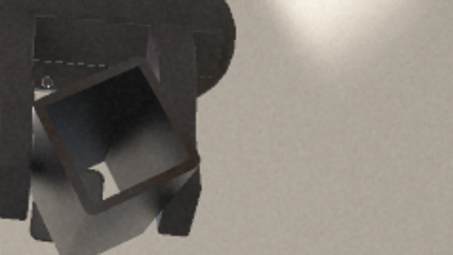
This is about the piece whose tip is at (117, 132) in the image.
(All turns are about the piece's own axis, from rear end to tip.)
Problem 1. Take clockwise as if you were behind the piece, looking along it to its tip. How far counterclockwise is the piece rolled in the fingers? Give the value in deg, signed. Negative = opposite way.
-30
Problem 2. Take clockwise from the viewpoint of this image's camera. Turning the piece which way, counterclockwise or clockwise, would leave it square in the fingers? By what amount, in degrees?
30° clockwise
